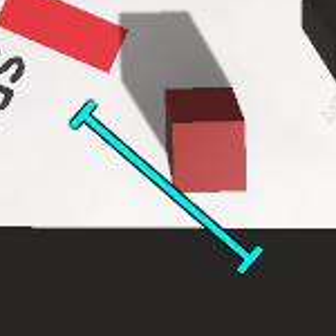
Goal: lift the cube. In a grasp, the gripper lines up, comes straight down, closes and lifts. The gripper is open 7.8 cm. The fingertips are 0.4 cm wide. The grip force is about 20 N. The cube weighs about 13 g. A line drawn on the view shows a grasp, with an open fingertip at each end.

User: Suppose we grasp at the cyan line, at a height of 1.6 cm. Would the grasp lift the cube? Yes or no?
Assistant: No
